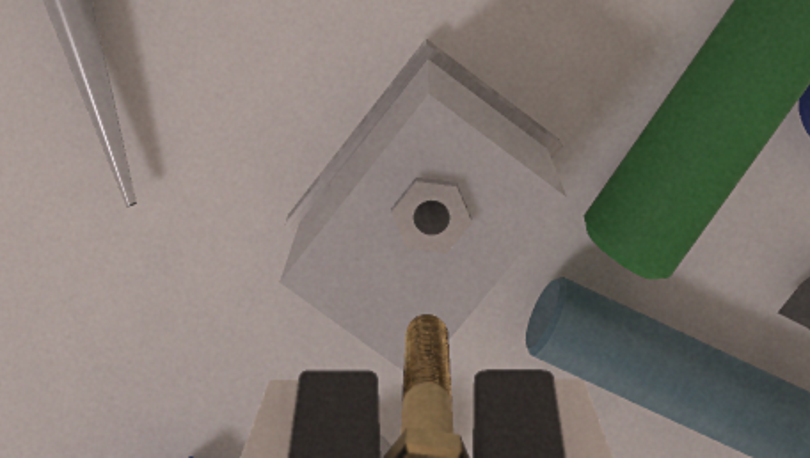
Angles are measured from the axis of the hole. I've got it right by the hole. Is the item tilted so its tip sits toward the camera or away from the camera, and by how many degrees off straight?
Tip away from the camera, 5.7°
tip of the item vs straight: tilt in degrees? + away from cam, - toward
+5.7°
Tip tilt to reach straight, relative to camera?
5.7° toward the camera.
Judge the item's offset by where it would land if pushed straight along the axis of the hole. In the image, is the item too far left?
Yes
